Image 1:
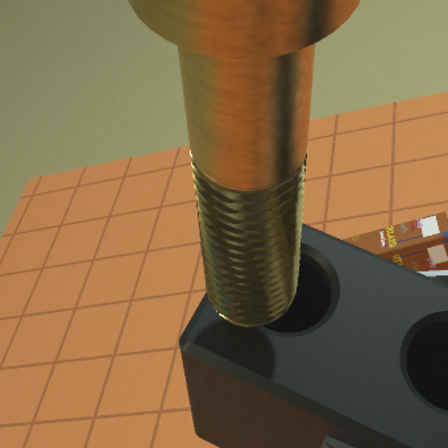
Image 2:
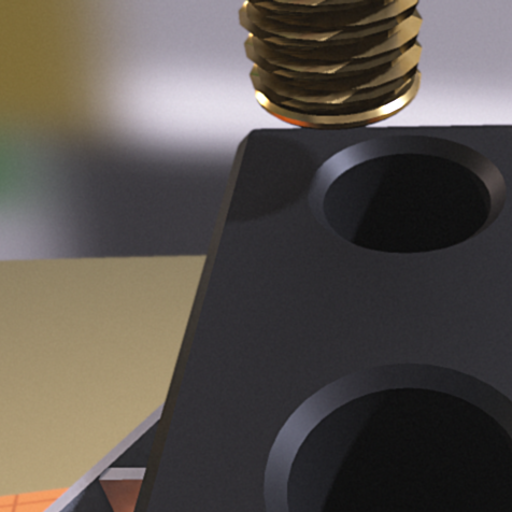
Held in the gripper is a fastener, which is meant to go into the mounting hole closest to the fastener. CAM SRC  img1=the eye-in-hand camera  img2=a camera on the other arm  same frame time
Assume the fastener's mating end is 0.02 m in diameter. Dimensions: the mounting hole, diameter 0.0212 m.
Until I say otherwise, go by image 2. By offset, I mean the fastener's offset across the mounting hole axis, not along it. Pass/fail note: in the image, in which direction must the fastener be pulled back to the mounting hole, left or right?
Right
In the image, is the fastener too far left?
Yes
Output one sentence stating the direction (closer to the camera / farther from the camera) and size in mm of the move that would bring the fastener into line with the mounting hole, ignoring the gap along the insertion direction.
Move it 6 mm closer to the camera.
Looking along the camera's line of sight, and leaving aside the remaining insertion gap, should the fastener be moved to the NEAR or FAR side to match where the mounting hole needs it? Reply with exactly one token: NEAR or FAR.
NEAR
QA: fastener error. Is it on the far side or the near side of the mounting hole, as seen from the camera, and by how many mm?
Far side, 6 mm
